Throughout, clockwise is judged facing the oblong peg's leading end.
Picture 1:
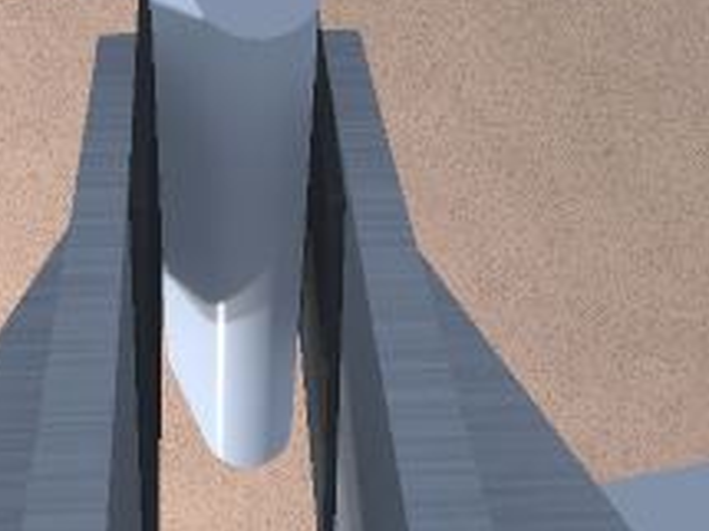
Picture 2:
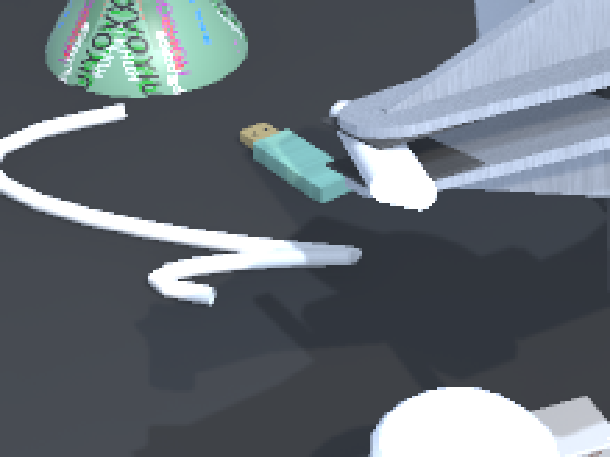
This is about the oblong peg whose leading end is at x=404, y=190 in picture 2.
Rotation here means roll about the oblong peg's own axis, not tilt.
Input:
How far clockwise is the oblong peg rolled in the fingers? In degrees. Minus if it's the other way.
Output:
22

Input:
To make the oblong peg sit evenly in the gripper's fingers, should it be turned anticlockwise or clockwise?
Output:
anticlockwise
